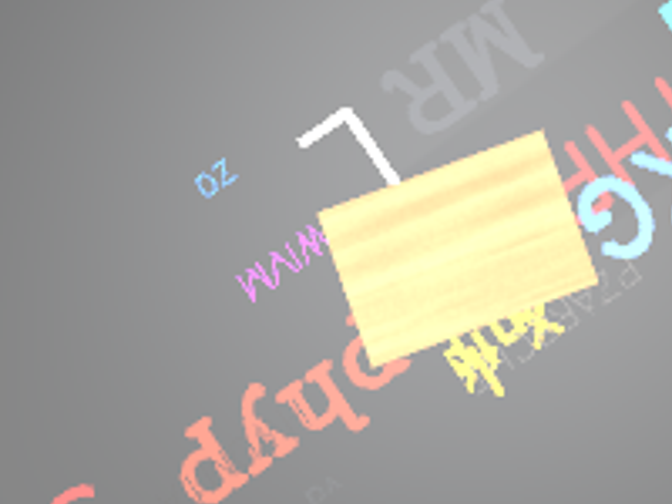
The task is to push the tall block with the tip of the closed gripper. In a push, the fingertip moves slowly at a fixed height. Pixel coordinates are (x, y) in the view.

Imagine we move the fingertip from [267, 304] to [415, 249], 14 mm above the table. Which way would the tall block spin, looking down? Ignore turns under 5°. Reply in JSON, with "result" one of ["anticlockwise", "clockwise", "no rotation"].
{"result": "no rotation"}
